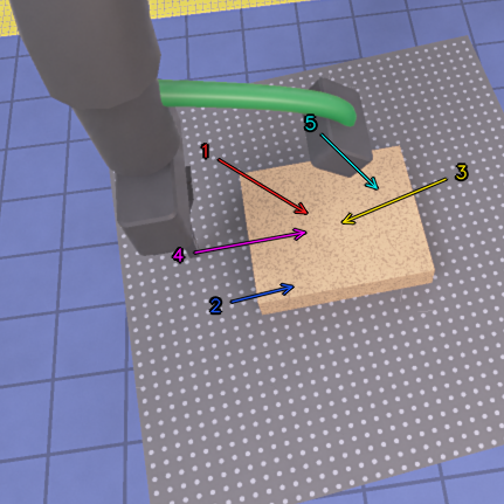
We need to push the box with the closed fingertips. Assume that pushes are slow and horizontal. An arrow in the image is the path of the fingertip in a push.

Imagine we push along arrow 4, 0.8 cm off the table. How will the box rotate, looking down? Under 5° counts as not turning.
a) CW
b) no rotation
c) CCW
b

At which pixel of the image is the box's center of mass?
(333, 227)
